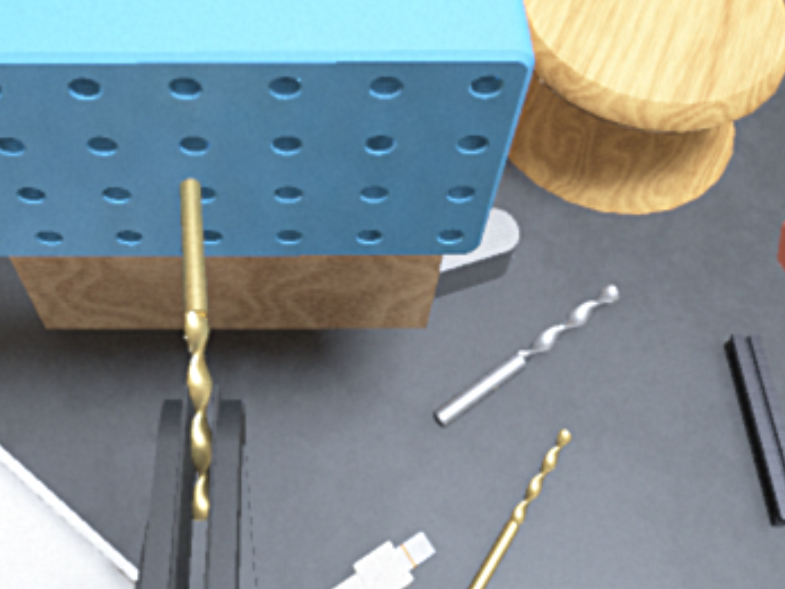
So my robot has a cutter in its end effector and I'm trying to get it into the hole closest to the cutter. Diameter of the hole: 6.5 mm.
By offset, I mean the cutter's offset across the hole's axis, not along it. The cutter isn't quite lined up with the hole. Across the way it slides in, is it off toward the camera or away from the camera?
toward

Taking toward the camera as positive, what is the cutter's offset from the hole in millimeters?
2.6 mm

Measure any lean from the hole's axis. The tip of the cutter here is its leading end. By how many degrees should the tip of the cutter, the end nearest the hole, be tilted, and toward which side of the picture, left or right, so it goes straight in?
6° to the right

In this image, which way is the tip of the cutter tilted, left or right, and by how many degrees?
Left, 6 degrees
